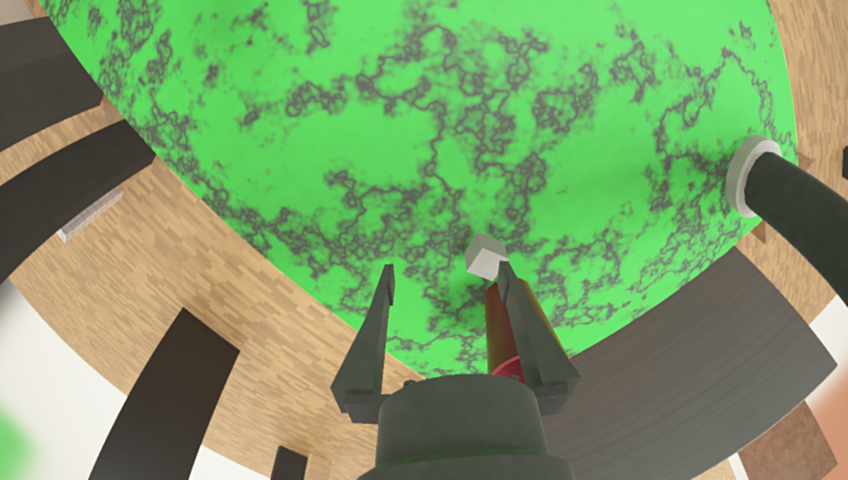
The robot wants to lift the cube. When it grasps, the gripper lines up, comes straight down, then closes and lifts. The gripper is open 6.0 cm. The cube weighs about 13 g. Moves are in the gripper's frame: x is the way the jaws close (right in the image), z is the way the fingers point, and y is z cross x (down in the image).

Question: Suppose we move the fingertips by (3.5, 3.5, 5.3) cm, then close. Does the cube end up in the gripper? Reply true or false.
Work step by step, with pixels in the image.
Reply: Open fingertips: (449, 265) and (525, 263)
Their height above the table: 2.8 cm
Way in: clear.
Between the pads: nothing. They close 0.3 cm short of it.
Answer: false
